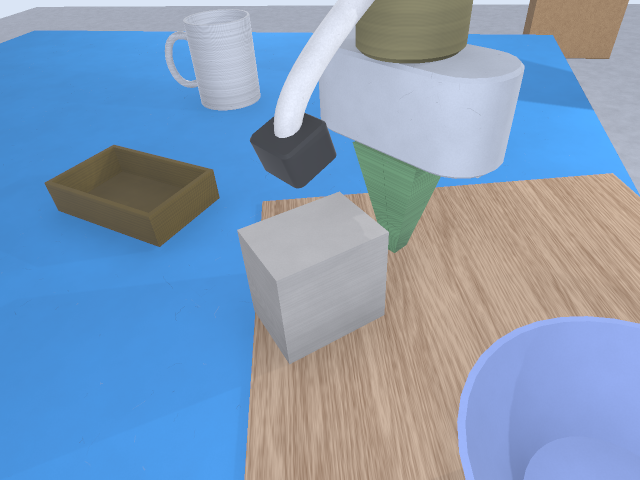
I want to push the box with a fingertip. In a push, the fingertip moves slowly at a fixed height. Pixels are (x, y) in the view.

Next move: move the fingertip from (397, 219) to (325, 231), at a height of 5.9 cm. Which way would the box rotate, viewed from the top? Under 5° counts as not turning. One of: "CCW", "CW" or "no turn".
CCW
